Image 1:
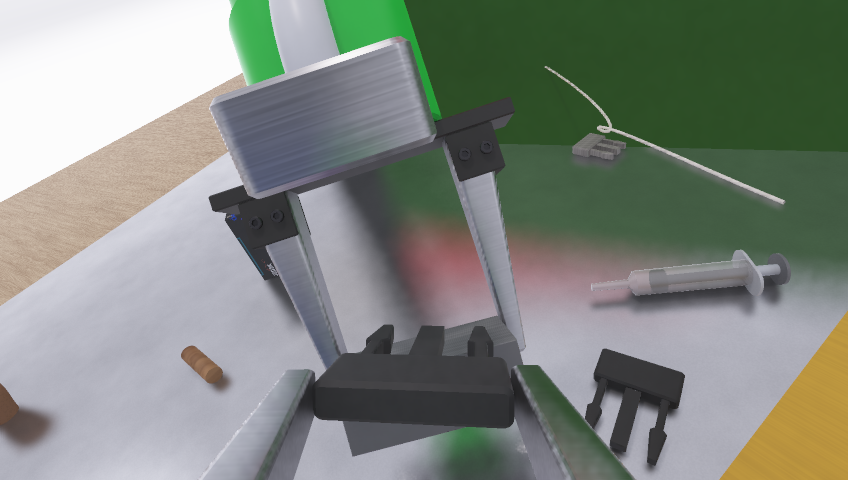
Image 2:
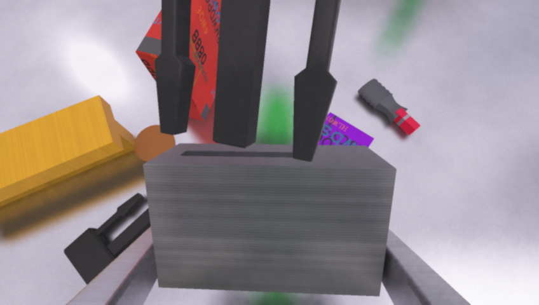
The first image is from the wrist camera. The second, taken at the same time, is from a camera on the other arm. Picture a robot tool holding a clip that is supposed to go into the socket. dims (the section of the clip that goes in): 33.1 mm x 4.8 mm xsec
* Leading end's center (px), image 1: (433, 333)
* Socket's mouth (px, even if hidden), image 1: (454, 390)
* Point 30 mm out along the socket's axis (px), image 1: (462, 439)
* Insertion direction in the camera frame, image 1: [0.01, -0.04, 1.00]
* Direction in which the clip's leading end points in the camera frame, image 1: [0.12, -0.07, 0.99]
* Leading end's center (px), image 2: (234, 143)
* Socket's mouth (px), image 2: (244, 154)
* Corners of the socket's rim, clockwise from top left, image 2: (178, 155), (186, 150), (306, 152), (308, 157)
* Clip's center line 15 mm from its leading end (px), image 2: (241, 59)
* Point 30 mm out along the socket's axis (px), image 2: (241, 33)
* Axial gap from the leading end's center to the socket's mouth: 7.5 mm
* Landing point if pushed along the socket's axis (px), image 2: (235, 181)
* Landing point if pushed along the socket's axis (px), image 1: (432, 327)
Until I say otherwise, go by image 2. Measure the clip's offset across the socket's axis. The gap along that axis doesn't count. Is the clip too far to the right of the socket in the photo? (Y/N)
N
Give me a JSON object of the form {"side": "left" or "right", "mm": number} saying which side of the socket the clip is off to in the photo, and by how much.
{"side": "left", "mm": 2.1}
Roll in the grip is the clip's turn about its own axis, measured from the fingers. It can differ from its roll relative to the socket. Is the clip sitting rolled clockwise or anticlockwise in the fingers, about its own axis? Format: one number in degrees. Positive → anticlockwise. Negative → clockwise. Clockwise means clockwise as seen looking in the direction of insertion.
0.2
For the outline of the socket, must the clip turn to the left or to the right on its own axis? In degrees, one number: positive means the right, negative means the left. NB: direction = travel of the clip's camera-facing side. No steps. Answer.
14.5
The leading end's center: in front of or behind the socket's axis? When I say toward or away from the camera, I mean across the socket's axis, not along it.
In front
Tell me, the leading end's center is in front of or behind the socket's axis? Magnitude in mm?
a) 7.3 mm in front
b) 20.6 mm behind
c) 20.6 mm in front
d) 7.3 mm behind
c
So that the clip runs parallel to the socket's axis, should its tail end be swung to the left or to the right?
Left
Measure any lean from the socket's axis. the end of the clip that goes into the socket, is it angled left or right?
left
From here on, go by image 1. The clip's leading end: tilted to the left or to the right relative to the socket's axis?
Right
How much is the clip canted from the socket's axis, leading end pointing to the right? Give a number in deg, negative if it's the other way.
6.5
